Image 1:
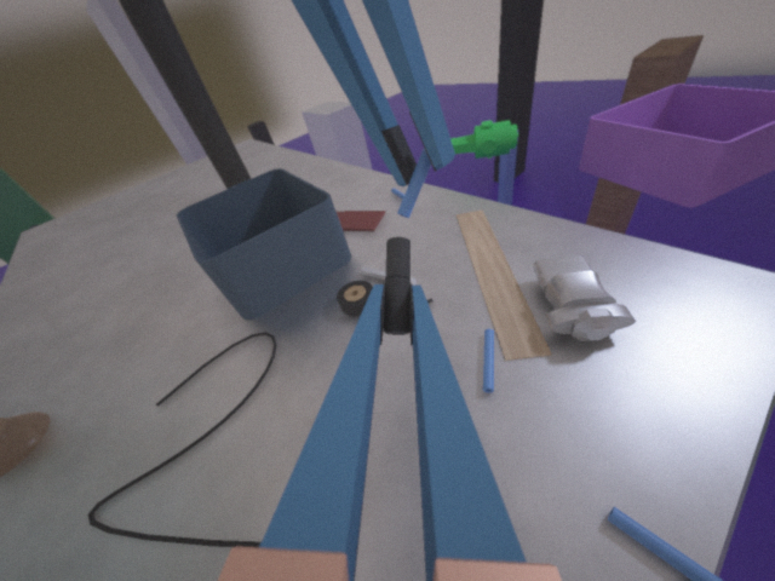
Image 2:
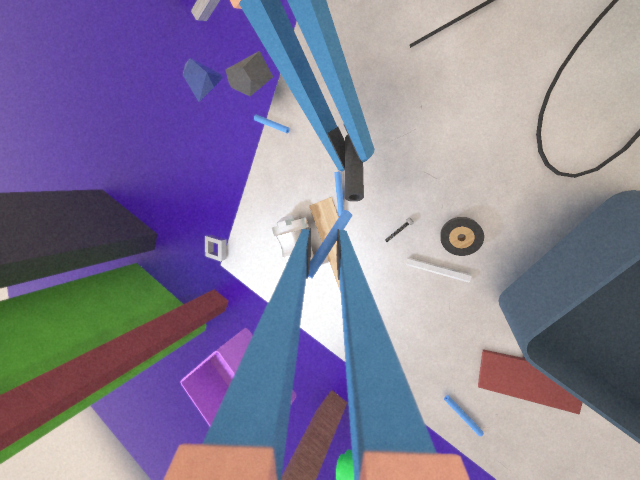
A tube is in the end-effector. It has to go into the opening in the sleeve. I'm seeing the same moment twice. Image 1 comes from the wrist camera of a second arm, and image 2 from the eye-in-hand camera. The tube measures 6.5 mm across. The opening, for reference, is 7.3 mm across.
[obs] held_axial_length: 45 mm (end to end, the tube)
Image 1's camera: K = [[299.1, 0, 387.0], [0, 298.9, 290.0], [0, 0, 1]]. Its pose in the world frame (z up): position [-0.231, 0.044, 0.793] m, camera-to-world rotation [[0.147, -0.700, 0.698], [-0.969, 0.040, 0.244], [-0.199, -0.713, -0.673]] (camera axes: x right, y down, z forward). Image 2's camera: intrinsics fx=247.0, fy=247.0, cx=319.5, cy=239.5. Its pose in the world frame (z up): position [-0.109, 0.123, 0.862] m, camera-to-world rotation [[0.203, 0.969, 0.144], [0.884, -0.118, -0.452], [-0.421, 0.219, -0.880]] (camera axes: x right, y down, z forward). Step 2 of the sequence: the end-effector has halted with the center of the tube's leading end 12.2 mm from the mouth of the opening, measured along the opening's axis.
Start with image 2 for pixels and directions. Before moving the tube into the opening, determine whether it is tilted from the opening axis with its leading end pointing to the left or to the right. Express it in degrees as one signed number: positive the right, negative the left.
30
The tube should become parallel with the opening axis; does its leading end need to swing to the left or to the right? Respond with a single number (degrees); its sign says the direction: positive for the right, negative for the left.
-30
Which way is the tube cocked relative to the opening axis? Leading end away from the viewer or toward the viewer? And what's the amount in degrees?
Away, 6 deg
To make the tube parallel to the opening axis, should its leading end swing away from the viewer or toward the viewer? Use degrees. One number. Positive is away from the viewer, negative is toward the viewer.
-6
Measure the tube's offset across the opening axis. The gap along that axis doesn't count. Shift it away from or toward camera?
Away
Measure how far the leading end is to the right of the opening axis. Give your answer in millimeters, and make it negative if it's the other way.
-4.2
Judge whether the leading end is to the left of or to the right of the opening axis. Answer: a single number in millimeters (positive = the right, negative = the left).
-4.2
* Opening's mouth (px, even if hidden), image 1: (398, 242)
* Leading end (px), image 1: (403, 215)
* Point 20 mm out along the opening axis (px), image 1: (399, 207)
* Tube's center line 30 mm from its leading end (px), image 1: (427, 157)
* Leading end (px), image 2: (347, 213)
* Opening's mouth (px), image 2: (354, 197)
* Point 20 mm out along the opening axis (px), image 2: (354, 226)
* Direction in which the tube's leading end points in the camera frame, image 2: [0.53, -0.80, 0.28]
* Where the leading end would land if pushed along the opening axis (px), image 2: (347, 195)
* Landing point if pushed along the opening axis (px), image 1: (402, 238)
